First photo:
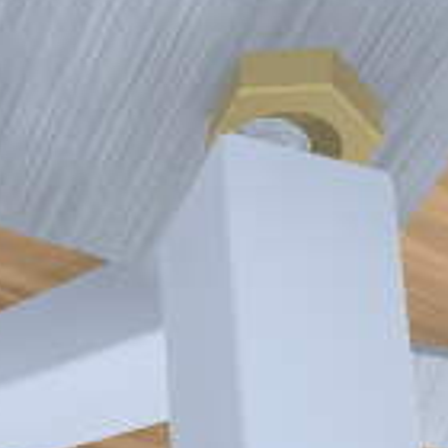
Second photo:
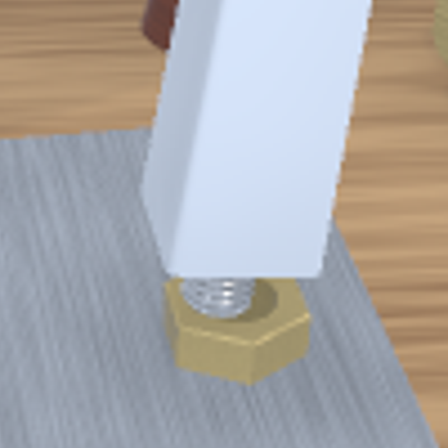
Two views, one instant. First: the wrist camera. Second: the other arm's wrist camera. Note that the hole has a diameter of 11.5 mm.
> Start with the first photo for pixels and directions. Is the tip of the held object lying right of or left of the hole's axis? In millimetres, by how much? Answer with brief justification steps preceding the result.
Tip at (268,145), hole at (294,147)
Gap along the axis ≈ 0.7 mm
Pushed straight in, it lands at (268,141)
Its miss has a component of 25.8 px left
Scale that way ≈ 8.45 px/mm
Offset = 25.8 / 8.45 = 3.1 mm
=> left, 3.1 mm
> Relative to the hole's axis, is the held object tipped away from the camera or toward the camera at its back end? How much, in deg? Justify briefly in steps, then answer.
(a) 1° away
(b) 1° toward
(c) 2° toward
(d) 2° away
If it were straight, the held object would be seen about 43° from end-on
It's seen about 45° from end-on
Its back end leans 45 - 43 = 2° away from the camera, so its tip points toward the camera
=> d
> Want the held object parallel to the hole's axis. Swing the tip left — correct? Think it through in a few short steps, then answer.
Tip at (268,145)
30 mm back along its center line: (285,351)
If it were straight, that would be at (254,344)
The difference has a component of 31.7 px right
At about 9.71 px/mm, that's 31.7 / 9.71 = 3.3 mm
Its back end leans asin(3.3 / 30) = 6° that way, so its tip points left
=> no
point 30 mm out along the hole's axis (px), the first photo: (283,345)
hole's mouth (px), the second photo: (236,297)
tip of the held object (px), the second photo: (215,297)
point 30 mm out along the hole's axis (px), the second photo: (249,107)
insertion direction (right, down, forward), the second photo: [-0.01, 0.76, 0.66]
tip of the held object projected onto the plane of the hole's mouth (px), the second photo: (215,301)
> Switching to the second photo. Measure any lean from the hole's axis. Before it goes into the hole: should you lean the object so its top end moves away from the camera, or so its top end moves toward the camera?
toward
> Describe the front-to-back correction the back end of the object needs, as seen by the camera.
Leaning toward the camera
